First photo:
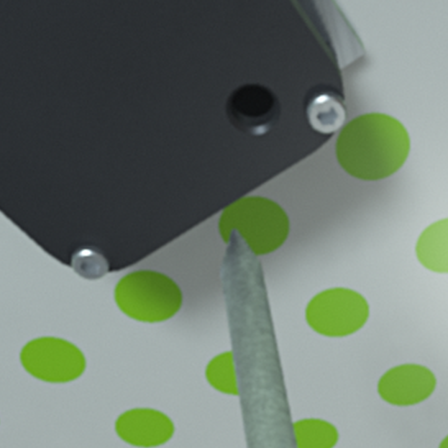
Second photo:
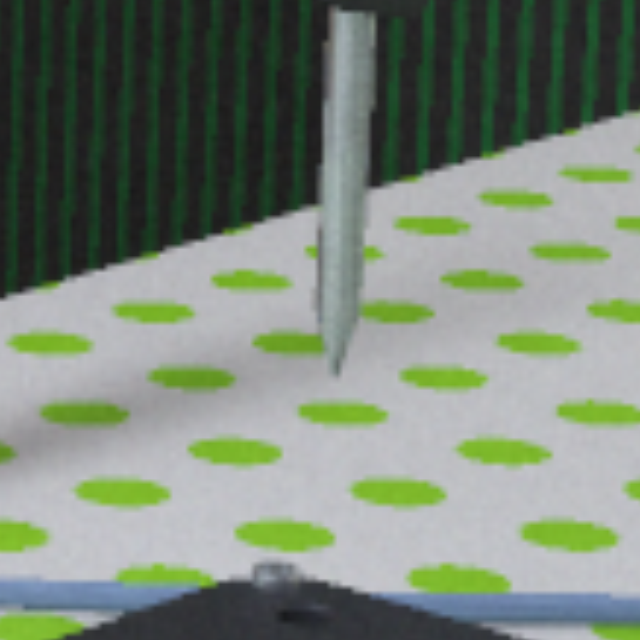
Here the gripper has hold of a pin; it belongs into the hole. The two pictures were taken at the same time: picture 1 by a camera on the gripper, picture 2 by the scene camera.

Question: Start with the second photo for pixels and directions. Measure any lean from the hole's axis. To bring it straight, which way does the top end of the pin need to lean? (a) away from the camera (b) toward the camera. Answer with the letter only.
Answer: b

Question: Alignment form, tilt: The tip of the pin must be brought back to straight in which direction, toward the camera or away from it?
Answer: The tip must be brought back 6° away from the camera.

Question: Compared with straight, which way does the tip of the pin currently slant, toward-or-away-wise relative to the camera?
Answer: Toward the camera

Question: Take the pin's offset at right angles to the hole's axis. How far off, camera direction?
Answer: 3 mm too close to the camera.

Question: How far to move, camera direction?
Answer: 3 mm away from the camera.

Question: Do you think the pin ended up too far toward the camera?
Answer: Yes

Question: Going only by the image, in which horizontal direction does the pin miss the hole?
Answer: Rightward

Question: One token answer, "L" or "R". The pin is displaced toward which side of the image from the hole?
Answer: R

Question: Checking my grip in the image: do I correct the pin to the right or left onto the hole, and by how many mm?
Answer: Left, 2 mm
